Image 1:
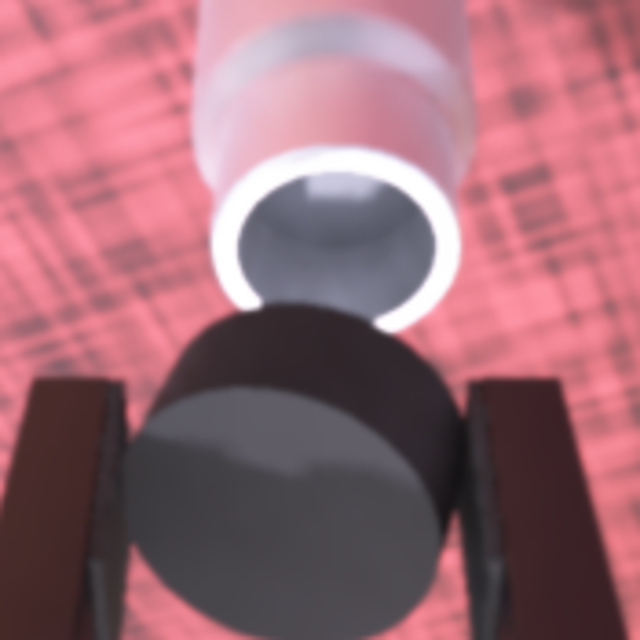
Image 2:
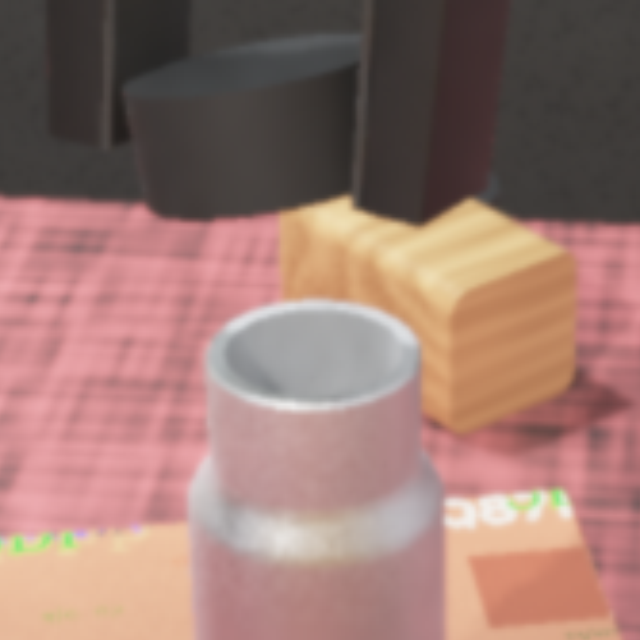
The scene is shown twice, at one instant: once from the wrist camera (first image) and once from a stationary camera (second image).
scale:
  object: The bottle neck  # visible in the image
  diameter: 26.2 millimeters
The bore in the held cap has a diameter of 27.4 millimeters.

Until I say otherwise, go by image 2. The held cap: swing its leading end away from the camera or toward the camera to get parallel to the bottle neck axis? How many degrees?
13.8 deg away
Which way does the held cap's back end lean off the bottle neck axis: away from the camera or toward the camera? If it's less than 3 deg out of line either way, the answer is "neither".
away
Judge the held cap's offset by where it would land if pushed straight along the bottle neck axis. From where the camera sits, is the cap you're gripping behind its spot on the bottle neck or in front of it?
In front
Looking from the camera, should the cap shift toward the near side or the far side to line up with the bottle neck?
Far side
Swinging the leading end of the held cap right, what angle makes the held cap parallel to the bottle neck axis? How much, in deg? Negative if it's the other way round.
-8.7
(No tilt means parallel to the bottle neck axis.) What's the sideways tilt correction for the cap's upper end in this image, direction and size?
Right, 8.7°
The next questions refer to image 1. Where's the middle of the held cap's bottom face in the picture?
[315, 434]
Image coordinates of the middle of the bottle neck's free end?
[336, 251]
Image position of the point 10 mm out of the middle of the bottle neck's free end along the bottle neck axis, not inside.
[337, 315]
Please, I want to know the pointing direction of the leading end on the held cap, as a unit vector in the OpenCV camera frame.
[0.26, -0.62, 0.74]
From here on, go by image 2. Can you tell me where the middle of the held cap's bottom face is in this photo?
[277, 185]
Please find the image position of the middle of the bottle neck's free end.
[313, 350]
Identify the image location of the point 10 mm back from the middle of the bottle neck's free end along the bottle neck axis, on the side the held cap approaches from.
[311, 277]
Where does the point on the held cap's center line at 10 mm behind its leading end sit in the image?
[261, 100]
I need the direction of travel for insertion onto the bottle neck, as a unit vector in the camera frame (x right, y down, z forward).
[0.01, 0.86, 0.50]
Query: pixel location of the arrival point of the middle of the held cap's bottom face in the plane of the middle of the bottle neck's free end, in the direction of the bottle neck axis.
[282, 360]
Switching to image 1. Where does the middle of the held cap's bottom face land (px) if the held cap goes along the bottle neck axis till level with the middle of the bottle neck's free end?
[315, 279]
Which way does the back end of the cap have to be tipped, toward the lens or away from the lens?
Away from the lens
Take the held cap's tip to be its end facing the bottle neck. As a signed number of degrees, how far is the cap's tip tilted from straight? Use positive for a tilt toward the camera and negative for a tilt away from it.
-7.6°
